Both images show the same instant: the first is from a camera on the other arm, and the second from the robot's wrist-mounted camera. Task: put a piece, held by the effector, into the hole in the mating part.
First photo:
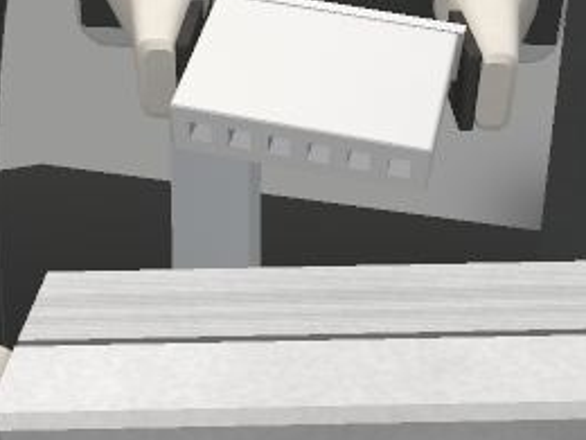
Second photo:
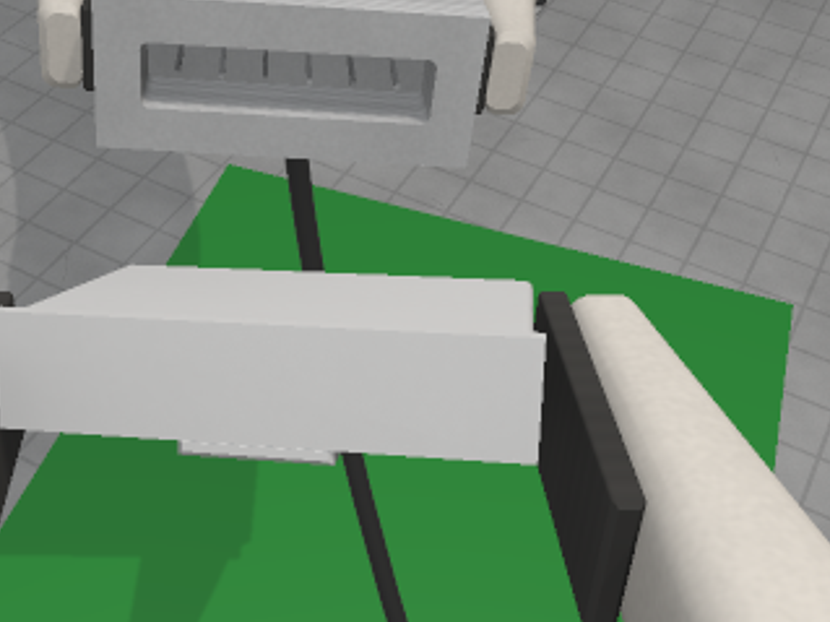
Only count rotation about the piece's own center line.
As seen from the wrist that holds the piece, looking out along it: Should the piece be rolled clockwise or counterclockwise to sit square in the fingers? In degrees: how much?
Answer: Counterclockwise, 0.6°
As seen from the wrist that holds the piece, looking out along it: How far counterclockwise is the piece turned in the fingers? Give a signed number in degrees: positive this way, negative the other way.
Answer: -0.6
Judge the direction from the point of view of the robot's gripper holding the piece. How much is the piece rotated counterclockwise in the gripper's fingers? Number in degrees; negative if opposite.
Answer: -0.6
